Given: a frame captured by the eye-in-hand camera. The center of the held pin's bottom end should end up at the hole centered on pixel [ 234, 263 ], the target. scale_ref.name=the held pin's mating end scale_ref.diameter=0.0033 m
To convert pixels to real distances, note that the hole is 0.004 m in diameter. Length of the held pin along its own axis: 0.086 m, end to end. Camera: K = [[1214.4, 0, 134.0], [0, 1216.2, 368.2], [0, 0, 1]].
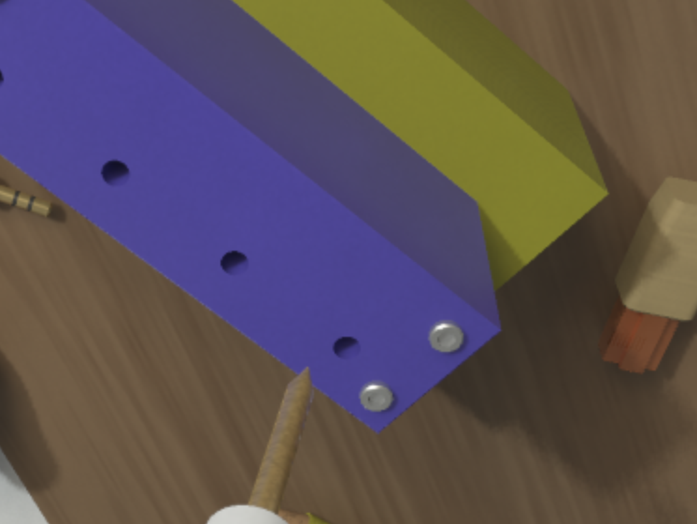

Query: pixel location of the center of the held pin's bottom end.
[307, 368]
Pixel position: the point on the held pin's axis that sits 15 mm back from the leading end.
[284, 442]
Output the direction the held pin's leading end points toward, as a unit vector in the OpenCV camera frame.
[0.29, -0.55, 0.78]
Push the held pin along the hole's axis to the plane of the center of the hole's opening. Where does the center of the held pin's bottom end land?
[313, 257]
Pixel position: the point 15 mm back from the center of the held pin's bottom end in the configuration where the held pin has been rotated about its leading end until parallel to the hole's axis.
[303, 443]
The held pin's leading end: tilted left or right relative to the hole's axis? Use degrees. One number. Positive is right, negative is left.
8
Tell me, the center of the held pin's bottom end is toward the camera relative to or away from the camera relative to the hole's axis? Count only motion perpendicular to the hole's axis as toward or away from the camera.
Toward
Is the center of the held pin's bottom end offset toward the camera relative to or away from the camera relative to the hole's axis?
Toward
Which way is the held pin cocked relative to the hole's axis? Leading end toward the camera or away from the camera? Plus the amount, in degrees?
Toward, 1°
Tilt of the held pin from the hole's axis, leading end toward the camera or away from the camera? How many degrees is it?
Toward, 1°
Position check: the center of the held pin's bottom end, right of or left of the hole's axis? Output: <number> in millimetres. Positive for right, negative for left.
11.0
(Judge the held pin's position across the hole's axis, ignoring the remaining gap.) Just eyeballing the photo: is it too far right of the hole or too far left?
It's too far right.
